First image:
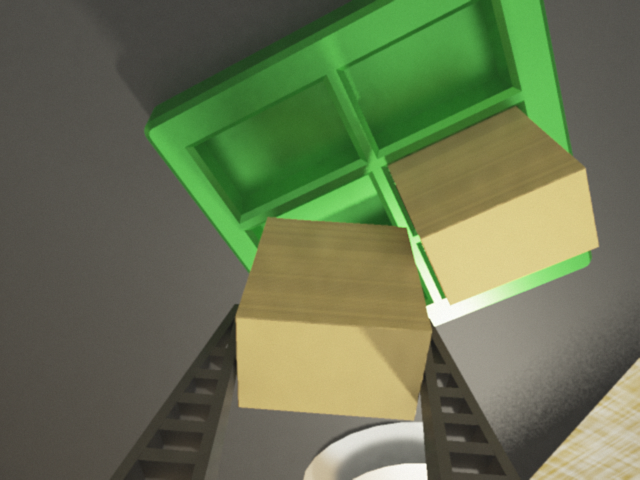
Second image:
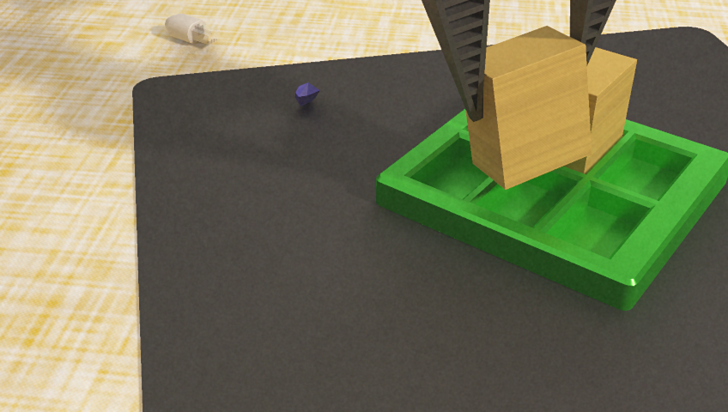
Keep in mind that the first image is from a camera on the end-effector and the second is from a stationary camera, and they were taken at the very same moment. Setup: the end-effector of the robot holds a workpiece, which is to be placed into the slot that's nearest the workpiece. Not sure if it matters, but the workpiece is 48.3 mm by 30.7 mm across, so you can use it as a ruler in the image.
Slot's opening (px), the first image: (326, 235)
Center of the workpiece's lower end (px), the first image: (334, 259)
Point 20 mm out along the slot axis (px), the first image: (332, 267)
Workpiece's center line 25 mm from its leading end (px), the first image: (332, 299)
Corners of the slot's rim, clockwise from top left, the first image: (251, 232), (369, 177), (398, 239), (289, 286)
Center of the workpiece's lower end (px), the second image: (531, 159)
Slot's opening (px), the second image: (527, 189)
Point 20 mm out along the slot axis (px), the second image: (531, 155)
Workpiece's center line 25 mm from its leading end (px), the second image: (527, 114)
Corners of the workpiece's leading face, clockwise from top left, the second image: (472, 164), (555, 131), (591, 154), (505, 190)
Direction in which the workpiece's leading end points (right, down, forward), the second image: [0.18, 0.82, 0.54]
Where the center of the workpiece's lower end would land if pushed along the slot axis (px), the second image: (527, 187)
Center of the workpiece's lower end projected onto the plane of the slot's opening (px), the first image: (329, 233)

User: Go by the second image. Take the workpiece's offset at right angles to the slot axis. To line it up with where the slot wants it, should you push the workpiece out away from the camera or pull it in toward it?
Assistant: Pull in

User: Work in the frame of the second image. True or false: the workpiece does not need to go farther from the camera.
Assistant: True

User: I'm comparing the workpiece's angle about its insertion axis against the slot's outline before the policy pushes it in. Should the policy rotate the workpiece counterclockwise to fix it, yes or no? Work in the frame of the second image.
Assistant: Yes.

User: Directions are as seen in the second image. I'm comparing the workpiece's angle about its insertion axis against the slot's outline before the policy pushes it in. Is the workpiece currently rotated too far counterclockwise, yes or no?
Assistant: No.

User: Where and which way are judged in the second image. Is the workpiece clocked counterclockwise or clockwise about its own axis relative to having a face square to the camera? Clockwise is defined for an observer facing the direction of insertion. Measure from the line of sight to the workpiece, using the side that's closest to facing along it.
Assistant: Counterclockwise

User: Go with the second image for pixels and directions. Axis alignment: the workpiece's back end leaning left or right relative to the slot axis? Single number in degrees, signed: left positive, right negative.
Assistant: 11

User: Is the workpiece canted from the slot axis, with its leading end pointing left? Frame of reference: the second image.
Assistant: No

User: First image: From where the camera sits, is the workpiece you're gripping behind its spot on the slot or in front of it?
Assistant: In front
